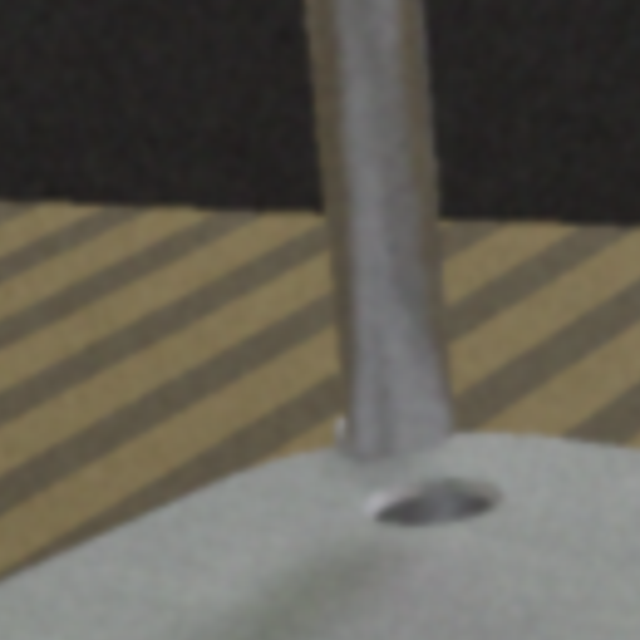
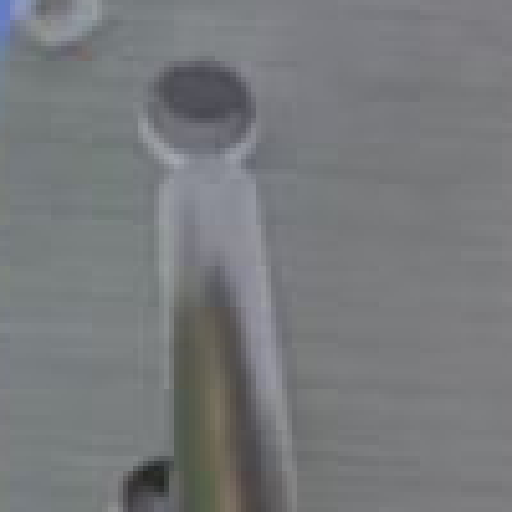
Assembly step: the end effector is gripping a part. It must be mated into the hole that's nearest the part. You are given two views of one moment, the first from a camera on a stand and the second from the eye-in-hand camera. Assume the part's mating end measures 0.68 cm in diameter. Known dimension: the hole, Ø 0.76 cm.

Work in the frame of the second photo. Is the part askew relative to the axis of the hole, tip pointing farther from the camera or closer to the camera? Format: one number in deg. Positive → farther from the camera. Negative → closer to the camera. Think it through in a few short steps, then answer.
If it were straight, the part would be seen about 25° from end-on
It's seen about 29° from end-on
Its rear end leans 29 - 25 = 4° farther from the camera, so its tip points closer to the camera
Answer: -4

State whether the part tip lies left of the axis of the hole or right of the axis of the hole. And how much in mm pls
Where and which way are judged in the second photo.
Right, 1.0 mm

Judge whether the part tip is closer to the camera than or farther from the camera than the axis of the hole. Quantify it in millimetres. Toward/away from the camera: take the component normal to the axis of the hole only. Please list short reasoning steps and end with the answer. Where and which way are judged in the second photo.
The second photo: tip at [207, 196], hole at [200, 115]
The first photo: tip at [400, 432], hole at [433, 501]
Let g be the gap along the axis, d the offset away from the second photo's camera, and s the offset to the right in the second photo
s ≈ 1.0 mm
In the second photo it looks 5.5 mm out along the axis: 0.39 g + 0.92 d - 0.01 s = 5.5
In the first photo it looks 4.4 mm out along the axis: 0.95 g - 0.24 d - 0.21 s = 4.4
Solving: g = 5.7 mm, d = 3.6 mm
Answer: Farther, 3.6 mm

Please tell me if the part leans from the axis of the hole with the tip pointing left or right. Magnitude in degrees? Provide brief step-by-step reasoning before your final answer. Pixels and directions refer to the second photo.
Tip at [207, 196]
30 mm back along its center line: [230, 457]
If it were straight, that would be at [187, 423]
The difference has a component of 46.2 px right
At about 17.67 px/mm, that's 46.2 / 17.67 = 2.6 mm
Its rear end leans asin(2.6 / 30) = 5° that way, so its tip points left
Answer: Left, 5°
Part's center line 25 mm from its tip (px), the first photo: [367, 44]
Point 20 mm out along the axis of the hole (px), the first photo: [401, 193]
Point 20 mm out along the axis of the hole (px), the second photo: [187, 239]
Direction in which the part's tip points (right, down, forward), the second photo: [-0.06, -0.35, 0.93]
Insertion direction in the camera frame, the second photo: [0.02, -0.28, 0.96]
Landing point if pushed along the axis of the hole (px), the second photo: [210, 162]
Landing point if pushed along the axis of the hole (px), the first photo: [409, 521]
